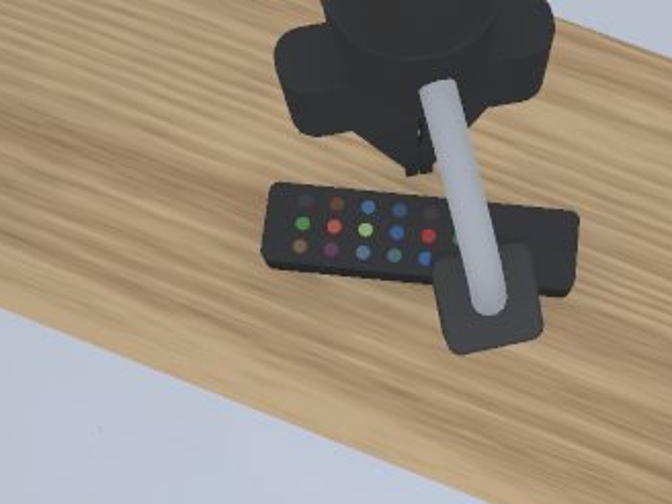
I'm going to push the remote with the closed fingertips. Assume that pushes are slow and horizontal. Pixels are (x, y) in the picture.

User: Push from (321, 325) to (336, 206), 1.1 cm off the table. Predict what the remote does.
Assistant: It slides, and turns clockwise by about 25° (seen from above).
